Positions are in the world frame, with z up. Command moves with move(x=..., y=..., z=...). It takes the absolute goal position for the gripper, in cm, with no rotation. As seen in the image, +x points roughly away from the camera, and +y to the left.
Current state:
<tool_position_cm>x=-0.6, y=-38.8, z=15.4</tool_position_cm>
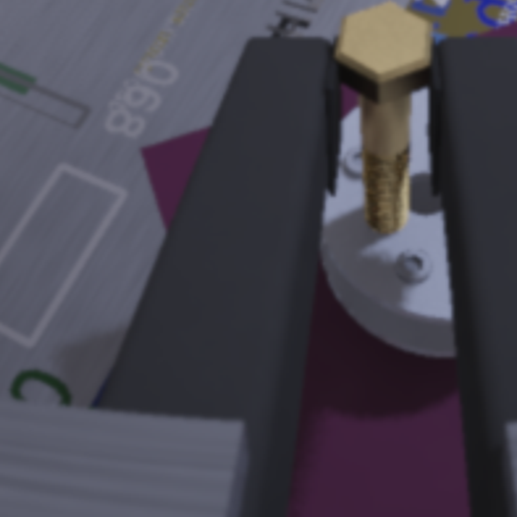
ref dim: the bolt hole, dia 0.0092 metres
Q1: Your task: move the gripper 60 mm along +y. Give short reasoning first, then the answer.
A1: Now at x=-0.6, y=-38.8, z=15.4
Move by x=0.0, y=6.0, z=0.0
x: -0.6 + 0.0 = -0.6
y: -38.8 + 6.0 = -32.8
z: 15.4 + 0.0 = 15.4
Answer: move(x=-0.6, y=-32.8, z=15.4)
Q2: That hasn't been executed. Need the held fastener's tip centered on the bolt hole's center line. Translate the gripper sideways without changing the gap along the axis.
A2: move(x=-0.2, y=-39.5, z=15.4)
